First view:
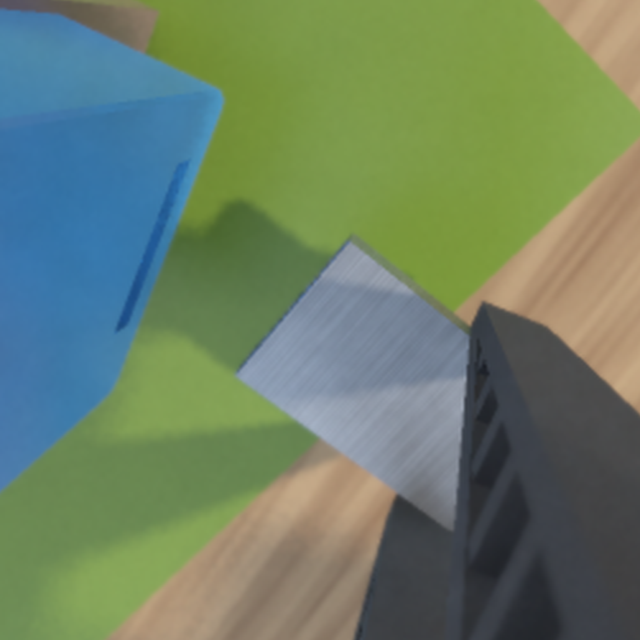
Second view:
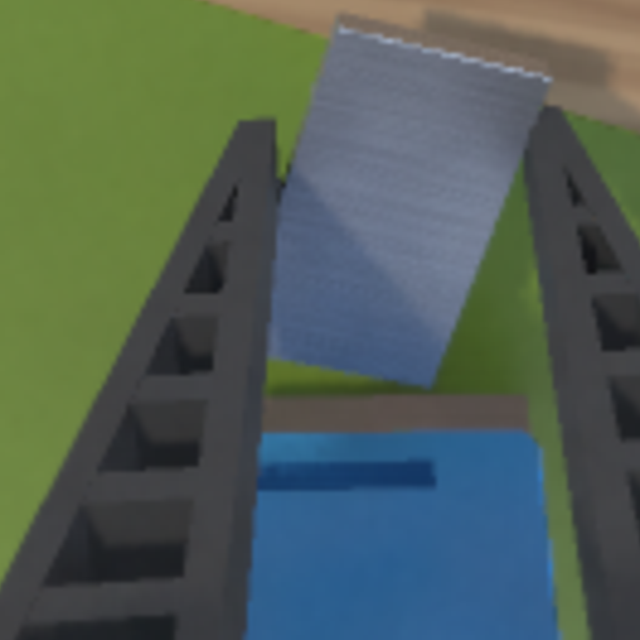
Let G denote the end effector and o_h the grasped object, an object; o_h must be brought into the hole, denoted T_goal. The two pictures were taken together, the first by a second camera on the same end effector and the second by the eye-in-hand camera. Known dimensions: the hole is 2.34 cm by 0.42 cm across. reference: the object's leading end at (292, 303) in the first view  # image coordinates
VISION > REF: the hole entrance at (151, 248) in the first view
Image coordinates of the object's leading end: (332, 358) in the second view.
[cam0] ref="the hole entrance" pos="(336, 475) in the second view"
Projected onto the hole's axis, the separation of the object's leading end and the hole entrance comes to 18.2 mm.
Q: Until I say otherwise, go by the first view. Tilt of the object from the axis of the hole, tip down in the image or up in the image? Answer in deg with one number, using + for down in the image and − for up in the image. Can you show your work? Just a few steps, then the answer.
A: Tip at (292, 303)
20 mm back along its center line: (416, 397)
If it were straight, that would be at (438, 369)
The difference has a component of 34.9 px down in the image
At about 7.9 px/mm, that's 34.9 / 7.9 = 4.4 mm
Its tail end leans asin(4.4 / 20) = 13° that way, so its tip points up in the image
Answer: -13

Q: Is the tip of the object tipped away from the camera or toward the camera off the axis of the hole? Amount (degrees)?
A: toward, 10°
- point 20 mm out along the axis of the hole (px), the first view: (302, 316)
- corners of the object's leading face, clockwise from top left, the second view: (233, 328), (428, 365), (429, 388), (231, 351)
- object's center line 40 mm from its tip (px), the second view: (436, 69)
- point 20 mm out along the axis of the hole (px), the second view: (336, 354)
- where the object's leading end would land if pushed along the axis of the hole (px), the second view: (332, 469)
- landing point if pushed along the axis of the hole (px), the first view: (156, 242)
